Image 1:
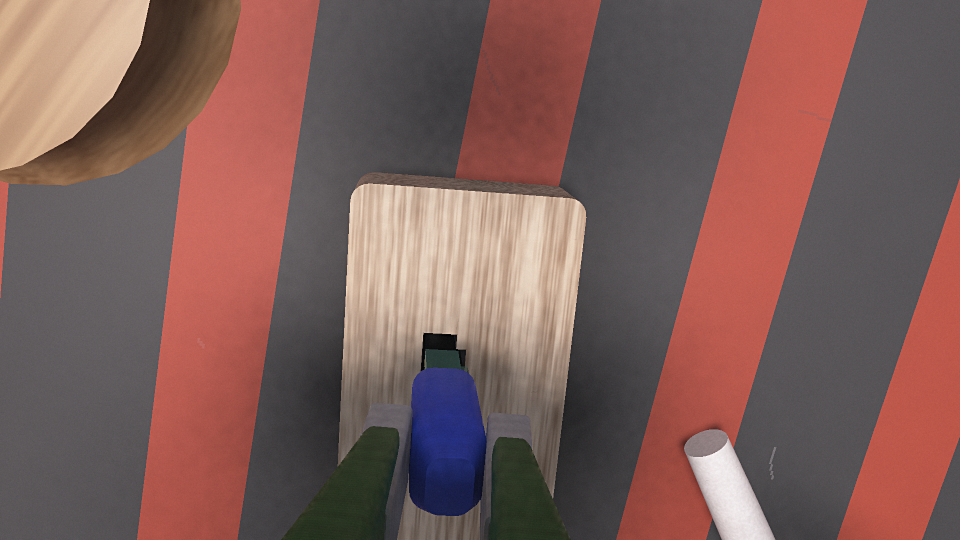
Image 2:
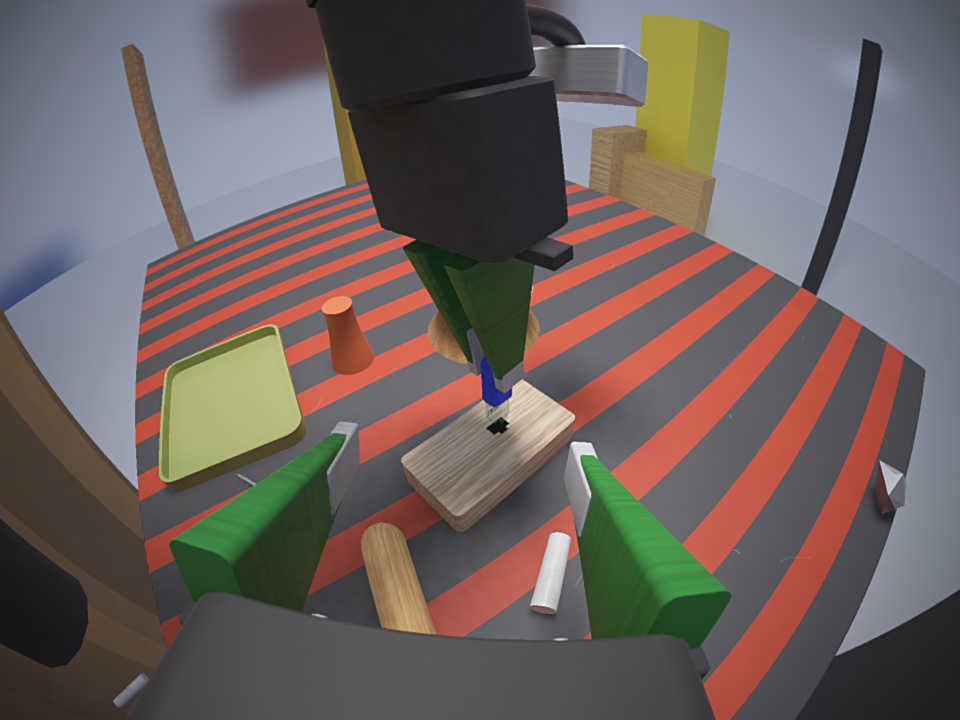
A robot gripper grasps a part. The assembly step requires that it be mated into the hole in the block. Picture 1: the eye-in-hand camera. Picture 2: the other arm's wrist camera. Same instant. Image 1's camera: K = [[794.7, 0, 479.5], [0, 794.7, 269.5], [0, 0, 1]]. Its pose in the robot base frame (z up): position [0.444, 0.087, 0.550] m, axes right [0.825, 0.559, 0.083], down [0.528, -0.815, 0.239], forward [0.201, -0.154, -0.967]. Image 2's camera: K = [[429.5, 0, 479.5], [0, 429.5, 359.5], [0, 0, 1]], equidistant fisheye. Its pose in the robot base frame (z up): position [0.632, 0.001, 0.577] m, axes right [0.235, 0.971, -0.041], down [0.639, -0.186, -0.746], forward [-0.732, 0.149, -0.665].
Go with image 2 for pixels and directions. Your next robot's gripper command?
It's lined up and straight, so push it straight in.
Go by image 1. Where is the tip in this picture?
[439, 376]
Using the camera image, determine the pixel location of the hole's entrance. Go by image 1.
[438, 360]
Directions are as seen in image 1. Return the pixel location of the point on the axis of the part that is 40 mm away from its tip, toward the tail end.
[448, 469]
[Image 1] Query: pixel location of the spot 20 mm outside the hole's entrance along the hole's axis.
[441, 397]
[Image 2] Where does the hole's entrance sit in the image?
[497, 425]
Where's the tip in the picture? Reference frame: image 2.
[497, 415]
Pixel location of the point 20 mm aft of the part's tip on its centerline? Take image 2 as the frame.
[497, 389]
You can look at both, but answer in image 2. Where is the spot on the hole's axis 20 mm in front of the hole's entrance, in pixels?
[497, 402]
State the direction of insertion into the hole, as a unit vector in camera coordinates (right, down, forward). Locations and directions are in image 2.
[0.04, 0.75, 0.66]
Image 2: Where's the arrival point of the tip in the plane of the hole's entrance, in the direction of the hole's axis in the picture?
[497, 425]
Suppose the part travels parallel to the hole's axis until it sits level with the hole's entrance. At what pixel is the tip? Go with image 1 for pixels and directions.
[438, 360]
